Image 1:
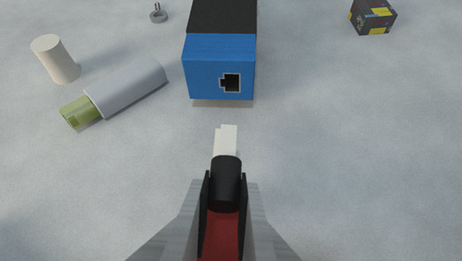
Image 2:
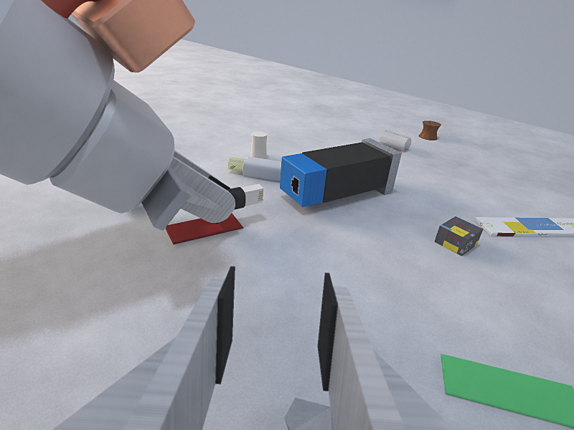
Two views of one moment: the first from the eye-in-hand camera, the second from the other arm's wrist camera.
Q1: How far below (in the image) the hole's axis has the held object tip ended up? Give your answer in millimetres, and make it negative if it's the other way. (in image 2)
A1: -0.2

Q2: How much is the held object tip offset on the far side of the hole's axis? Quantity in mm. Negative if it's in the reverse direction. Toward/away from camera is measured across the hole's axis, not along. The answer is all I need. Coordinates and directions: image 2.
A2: -0.1
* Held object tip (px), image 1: (228, 132)
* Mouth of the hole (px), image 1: (231, 83)
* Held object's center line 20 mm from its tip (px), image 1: (225, 174)
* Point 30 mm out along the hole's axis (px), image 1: (228, 133)
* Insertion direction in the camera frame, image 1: [0.05, -0.82, 0.57]
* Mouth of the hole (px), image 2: (295, 185)
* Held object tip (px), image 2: (261, 193)
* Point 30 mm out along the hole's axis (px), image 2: (260, 193)
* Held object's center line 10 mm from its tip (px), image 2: (248, 195)
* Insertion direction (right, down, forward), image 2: [0.85, -0.22, 0.48]
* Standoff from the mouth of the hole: 29.3 mm
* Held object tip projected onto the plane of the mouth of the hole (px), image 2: (295, 185)
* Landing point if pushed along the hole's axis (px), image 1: (231, 82)
